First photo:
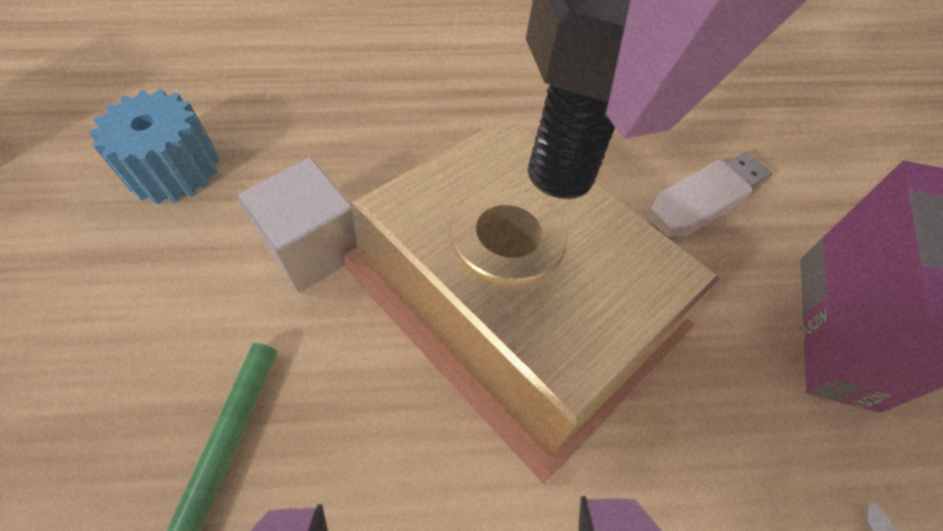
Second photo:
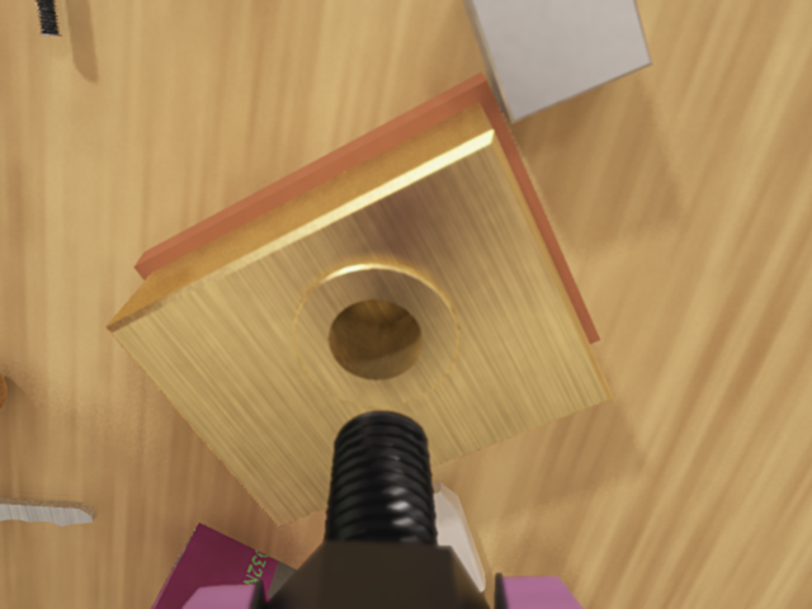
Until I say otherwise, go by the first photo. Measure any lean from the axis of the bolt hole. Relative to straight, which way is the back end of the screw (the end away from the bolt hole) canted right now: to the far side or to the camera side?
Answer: Far side
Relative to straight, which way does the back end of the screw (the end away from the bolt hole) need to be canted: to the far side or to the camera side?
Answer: Camera side
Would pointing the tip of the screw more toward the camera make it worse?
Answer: Yes
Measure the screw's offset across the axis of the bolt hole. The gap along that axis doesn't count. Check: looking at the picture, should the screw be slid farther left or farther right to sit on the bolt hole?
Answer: Farther left
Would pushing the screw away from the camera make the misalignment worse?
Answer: Yes
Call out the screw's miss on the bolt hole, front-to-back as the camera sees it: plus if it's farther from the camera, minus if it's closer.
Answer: +7 mm
